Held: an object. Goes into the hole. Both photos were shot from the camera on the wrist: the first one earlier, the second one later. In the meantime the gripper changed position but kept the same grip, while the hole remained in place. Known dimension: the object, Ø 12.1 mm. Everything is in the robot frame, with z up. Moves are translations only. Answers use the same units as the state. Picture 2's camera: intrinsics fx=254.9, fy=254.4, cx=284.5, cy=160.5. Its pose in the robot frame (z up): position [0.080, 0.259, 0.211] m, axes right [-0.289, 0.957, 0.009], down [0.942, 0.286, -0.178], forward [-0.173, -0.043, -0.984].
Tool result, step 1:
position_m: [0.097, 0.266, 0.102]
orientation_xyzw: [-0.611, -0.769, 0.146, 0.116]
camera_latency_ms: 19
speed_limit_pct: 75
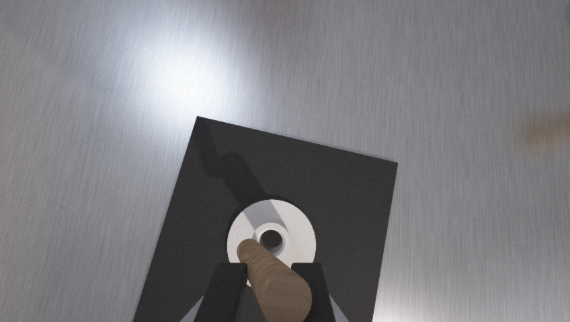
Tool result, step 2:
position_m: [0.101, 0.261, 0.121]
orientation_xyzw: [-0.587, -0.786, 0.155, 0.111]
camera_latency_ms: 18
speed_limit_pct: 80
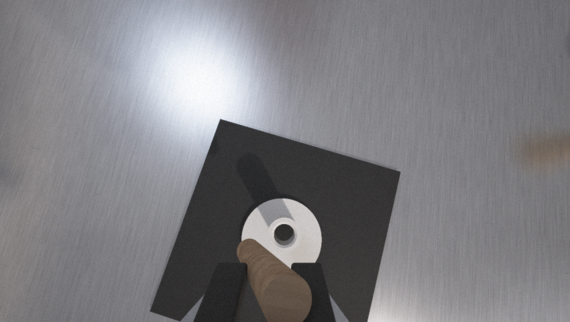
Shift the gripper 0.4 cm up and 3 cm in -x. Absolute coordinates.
[0.071, 0.261, 0.125]
